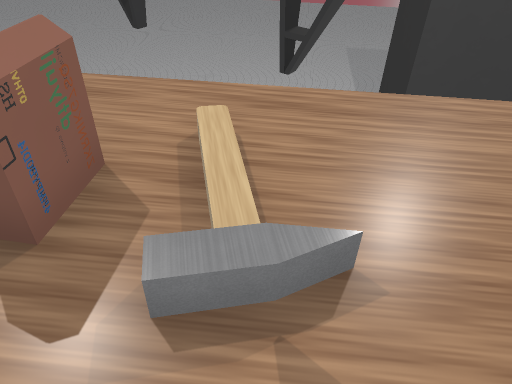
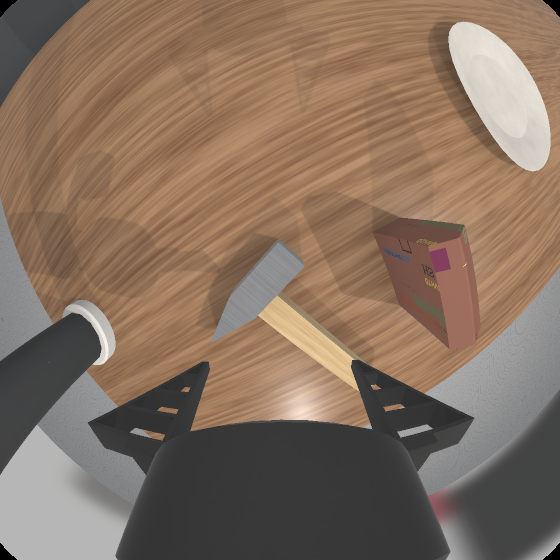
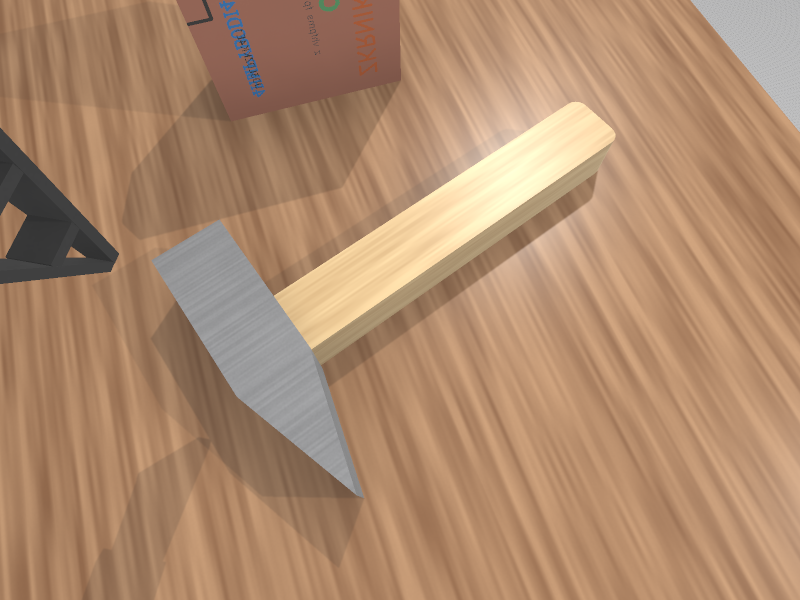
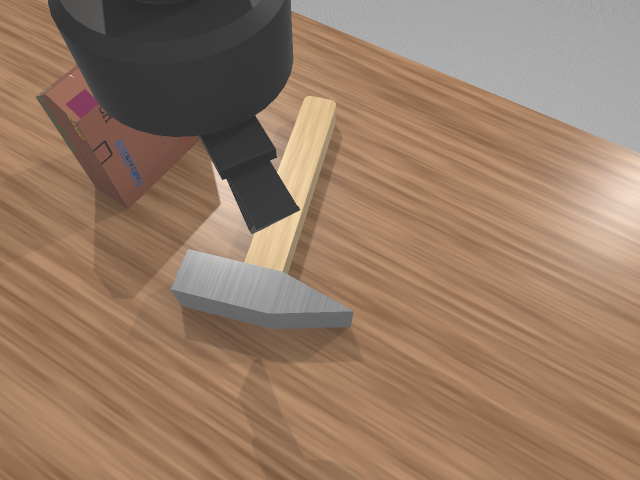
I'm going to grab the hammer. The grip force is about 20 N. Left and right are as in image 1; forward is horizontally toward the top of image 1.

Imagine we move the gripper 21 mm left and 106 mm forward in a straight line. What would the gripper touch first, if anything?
Nothing
